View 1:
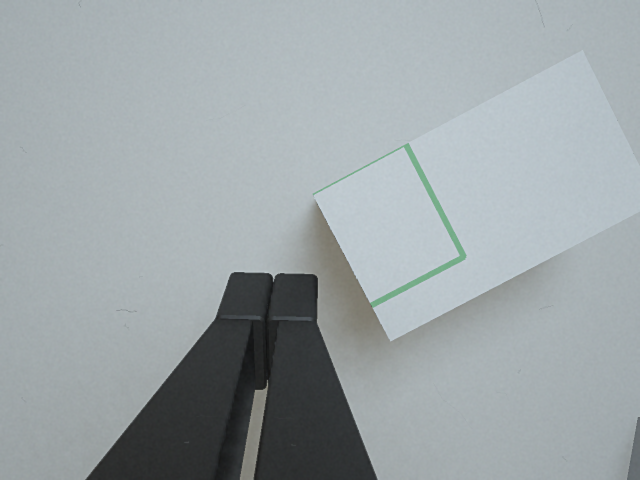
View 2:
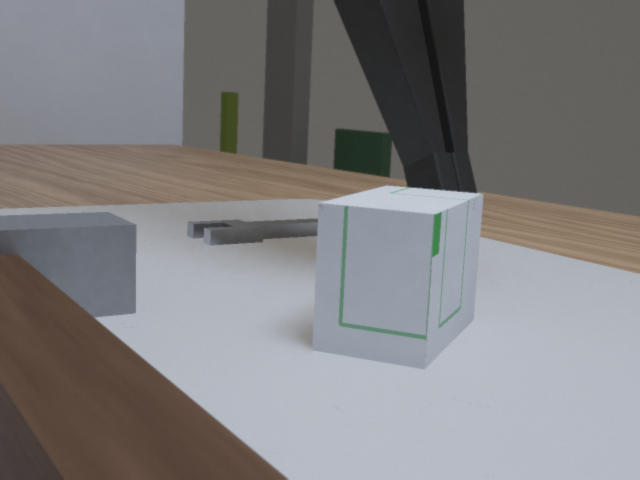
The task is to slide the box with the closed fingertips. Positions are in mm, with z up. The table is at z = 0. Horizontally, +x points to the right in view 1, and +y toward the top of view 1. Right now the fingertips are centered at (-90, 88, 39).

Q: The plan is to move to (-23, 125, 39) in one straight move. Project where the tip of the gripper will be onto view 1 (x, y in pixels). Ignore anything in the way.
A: (572, 146)

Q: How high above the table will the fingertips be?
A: 39 mm

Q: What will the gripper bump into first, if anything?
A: The box

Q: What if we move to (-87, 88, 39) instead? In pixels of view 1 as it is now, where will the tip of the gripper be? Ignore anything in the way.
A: (287, 304)

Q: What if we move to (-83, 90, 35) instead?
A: (304, 293)

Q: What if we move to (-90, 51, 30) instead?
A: (278, 444)

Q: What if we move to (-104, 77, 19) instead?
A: (229, 331)
